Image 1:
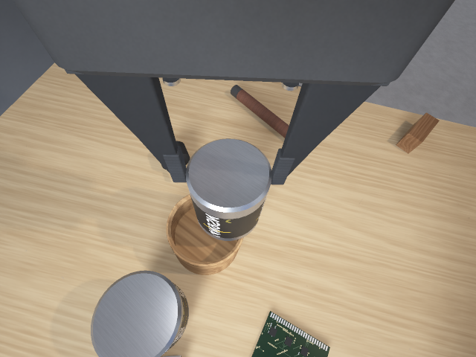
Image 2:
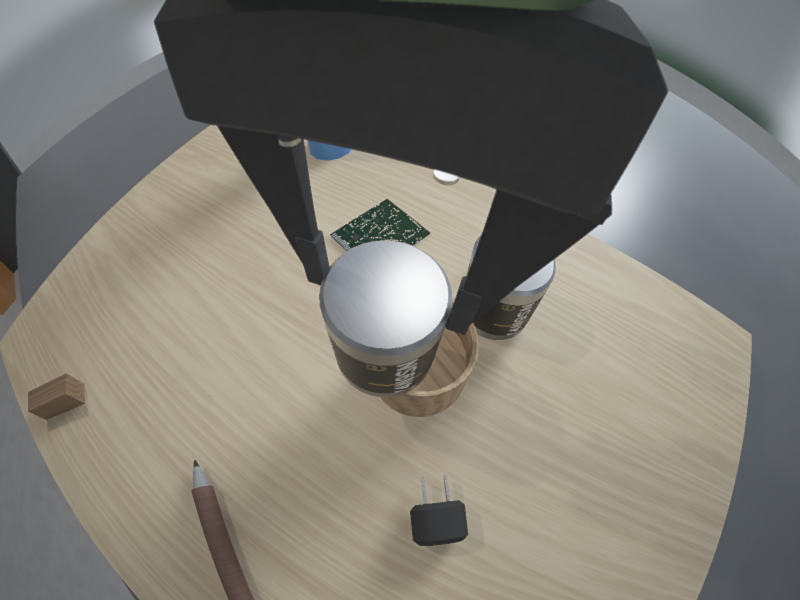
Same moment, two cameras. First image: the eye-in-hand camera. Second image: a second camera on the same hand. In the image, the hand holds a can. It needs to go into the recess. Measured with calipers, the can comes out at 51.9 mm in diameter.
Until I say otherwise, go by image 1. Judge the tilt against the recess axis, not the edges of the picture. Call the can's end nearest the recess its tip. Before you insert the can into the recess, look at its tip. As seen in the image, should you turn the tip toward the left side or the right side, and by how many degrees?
The left side, 3 degrees
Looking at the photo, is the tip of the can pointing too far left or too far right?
It's pointing too far right.
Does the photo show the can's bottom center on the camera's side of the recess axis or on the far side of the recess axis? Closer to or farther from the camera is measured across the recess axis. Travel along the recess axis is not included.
Far side
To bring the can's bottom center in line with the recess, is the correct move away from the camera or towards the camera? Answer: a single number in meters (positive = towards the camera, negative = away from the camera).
0.013
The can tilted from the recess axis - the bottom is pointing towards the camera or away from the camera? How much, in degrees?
0 deg
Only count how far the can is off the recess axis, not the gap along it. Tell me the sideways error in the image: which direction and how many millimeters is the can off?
Right, 17 mm
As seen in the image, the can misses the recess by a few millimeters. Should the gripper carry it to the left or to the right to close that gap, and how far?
To the left, 17 mm
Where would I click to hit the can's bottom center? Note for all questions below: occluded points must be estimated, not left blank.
(228, 210)
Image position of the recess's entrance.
(206, 225)
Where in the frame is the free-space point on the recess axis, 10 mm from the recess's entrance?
(206, 220)
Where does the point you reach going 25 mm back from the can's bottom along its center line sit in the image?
(228, 197)
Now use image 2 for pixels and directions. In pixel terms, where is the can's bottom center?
(384, 351)
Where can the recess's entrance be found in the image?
(422, 341)
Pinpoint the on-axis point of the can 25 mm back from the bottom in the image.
(385, 331)
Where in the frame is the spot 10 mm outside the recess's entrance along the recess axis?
(423, 333)
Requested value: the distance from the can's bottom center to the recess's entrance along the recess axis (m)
0.001
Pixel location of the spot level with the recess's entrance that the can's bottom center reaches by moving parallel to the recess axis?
(384, 352)
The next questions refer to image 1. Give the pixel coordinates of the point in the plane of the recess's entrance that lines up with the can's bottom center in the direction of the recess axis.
(228, 210)
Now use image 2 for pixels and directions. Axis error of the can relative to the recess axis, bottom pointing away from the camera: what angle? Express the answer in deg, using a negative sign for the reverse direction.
1
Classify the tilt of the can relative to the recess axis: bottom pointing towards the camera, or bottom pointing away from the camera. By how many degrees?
1 deg away
